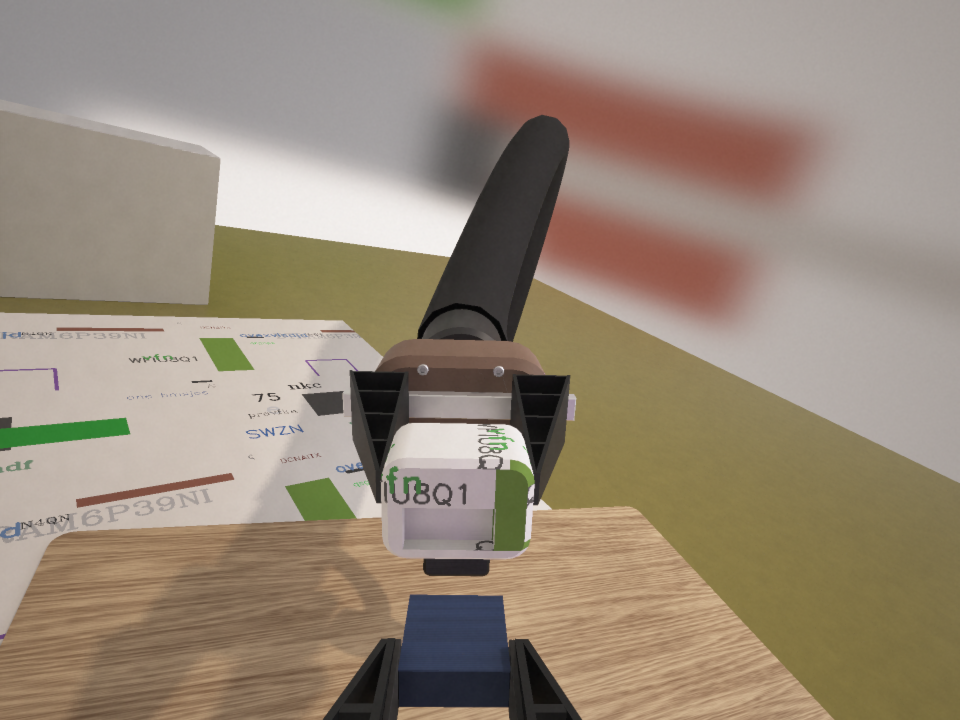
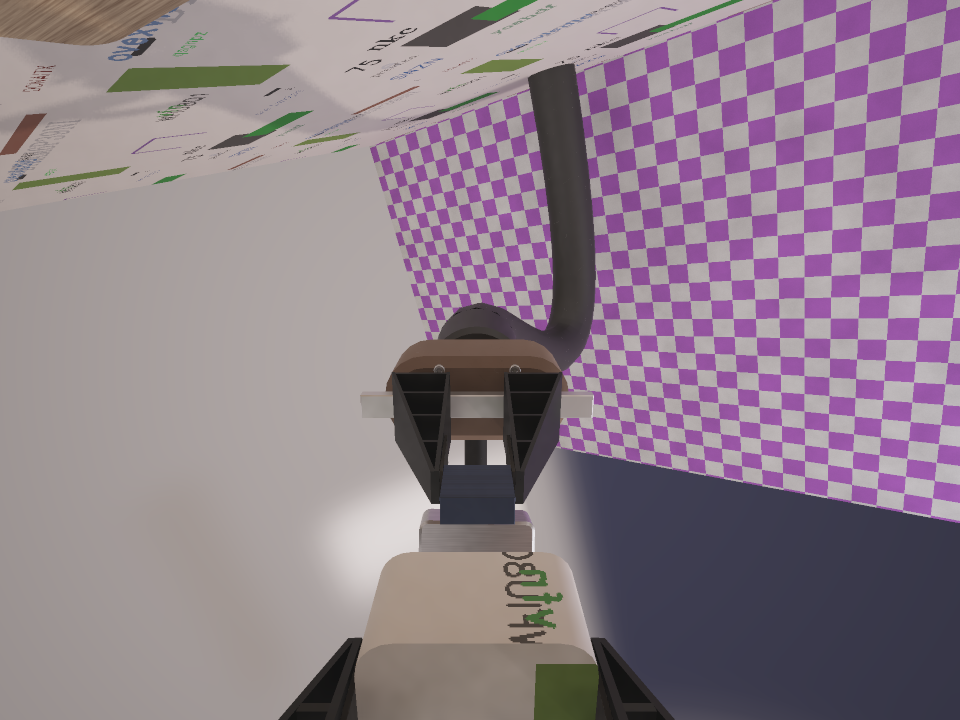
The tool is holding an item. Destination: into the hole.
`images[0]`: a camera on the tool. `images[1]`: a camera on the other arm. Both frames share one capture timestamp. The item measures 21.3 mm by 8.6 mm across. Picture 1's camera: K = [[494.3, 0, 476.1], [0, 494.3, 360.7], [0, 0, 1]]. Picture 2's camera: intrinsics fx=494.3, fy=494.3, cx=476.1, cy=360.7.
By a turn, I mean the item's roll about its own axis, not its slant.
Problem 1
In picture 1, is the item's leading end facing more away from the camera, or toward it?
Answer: away
